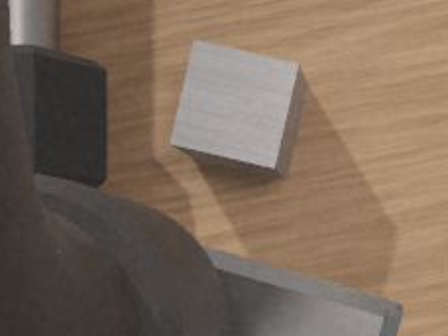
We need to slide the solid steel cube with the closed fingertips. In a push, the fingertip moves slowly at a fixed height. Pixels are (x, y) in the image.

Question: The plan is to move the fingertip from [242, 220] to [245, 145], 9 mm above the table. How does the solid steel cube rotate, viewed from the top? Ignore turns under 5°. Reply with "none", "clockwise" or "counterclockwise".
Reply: none
